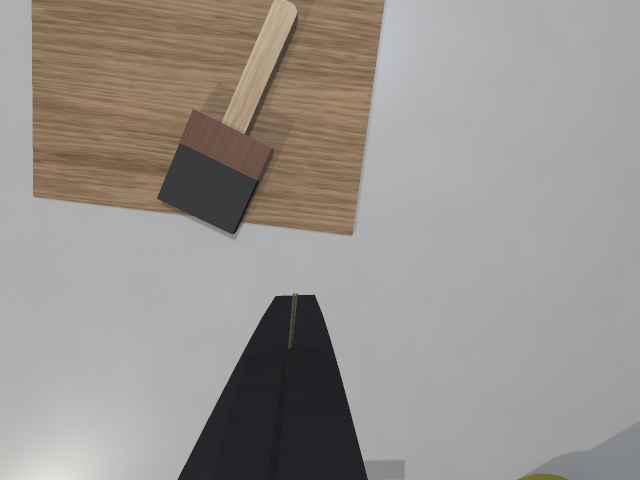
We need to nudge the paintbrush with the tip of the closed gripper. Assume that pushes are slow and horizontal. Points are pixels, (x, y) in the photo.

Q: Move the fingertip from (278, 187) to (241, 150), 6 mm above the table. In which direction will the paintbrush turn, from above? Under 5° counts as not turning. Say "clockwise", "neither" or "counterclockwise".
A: neither
